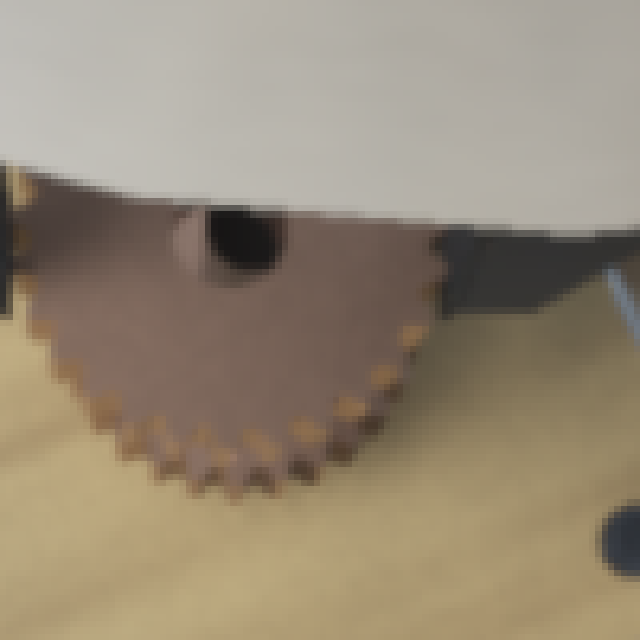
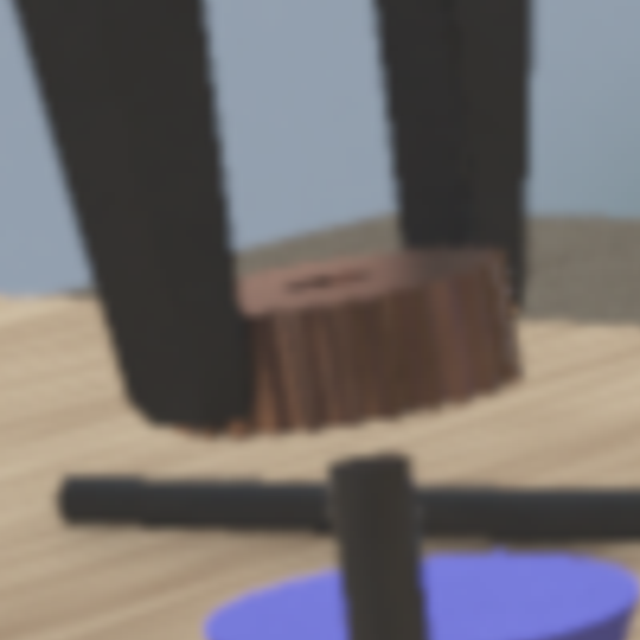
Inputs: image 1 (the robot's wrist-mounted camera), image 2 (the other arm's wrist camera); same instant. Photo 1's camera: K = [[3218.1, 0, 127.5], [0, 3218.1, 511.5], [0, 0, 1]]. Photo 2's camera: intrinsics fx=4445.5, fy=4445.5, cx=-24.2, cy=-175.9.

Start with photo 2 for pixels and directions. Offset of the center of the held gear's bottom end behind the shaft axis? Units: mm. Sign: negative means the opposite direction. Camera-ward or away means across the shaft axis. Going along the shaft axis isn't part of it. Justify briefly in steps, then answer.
Photo 2: lower end at (347, 402), shaft at (368, 461)
Photo 1: lower end at (223, 256), shaft at (253, 223)
Let g be the gap along the axis, d the offset away from photo 2's camera, and s the offset to the right in photo 2
s ≈ -0.8 mm
In photo 2 it looks 3.7 mm out along the axis: 0.98 g + 0.19 d = 3.7
In photo 1 it looks -1.9 mm out along the axis: 0.24 g - 0.74 d + 0.62 s = -1.9
Solving: g = 3.2 mm, d = 2.9 mm
Answer: +2.9
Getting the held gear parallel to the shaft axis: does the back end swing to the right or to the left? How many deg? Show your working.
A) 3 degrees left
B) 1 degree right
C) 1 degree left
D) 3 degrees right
Lower end at (347, 402)
10 mm back along its center line: (320, 239)
If it were straight, that would be at (329, 238)
The difference has a component of 8.1 px to the left
At about 16.56 px/mm, that's 8.1 / 16.56 = 0.5 mm
Its back end leans asin(0.5 / 10) = 3° that way, so its lower end points to the right
Answer: D
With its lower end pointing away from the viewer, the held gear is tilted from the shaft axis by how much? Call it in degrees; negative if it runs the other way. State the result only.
-1
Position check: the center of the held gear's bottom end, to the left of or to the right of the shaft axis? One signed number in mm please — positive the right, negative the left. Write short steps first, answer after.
Lower end at (347, 402), shaft at (368, 461)
Gap along the axis ≈ 3.2 mm
Pushed straight on, it lands at (353, 453)
Its miss has a component of 13.9 px to the left
Scale that way ≈ 16.64 px/mm
Offset = 13.9 / 16.64 = 0.8 mm
Answer: -0.8
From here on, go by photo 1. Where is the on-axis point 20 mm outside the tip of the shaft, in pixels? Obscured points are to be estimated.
(269, 121)
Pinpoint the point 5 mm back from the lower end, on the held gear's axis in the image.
(228, 239)
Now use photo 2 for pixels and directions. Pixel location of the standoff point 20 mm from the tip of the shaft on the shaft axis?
(330, 130)
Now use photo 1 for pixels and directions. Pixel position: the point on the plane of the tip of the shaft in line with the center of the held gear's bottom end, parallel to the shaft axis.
(221, 270)
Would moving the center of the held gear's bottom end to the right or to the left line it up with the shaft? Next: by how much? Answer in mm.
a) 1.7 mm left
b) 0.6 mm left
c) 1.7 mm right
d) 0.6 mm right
c
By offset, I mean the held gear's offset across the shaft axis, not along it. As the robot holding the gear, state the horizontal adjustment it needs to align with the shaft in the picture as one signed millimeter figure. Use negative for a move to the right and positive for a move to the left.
-1.7 mm
